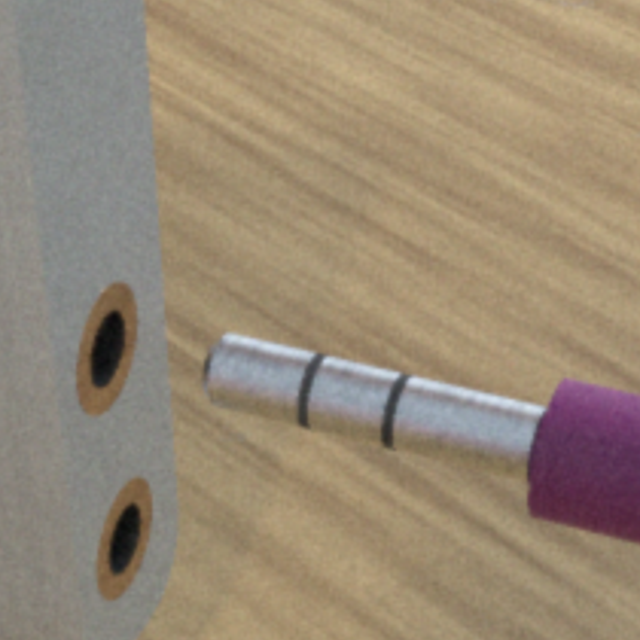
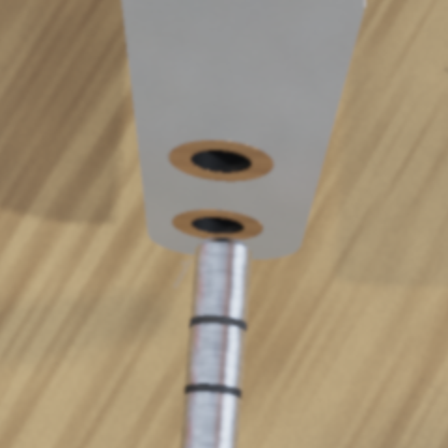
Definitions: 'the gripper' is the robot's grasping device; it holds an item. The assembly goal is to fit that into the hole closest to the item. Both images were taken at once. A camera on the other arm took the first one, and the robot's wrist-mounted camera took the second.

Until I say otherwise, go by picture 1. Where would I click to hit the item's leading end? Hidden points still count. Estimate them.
[212, 367]
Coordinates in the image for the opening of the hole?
[107, 349]
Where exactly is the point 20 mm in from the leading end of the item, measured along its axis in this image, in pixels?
[434, 420]
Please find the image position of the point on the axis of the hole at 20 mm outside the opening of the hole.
[324, 401]
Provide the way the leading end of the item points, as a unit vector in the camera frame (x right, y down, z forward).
[-0.93, -0.25, 0.25]
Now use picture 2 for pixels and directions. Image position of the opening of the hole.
[221, 161]
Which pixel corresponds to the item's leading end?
[224, 243]
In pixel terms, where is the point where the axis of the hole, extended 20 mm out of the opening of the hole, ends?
[207, 336]
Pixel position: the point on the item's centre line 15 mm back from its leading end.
[214, 376]
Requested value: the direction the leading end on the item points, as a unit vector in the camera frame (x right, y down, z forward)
[0.07, -0.99, 0.11]
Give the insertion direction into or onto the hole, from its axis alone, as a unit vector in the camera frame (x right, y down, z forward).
[0.07, -0.99, 0.11]
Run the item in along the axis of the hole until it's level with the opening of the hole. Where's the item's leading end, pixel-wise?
[230, 162]
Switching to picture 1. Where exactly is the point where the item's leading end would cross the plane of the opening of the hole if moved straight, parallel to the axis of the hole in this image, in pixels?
[112, 343]
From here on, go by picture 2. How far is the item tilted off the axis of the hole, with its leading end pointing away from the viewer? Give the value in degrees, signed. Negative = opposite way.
0
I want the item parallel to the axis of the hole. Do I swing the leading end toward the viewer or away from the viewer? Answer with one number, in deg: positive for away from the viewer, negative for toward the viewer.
0
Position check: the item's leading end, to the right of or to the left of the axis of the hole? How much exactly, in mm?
1 mm right
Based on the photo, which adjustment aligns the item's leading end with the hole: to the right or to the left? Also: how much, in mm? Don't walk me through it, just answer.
1 mm left
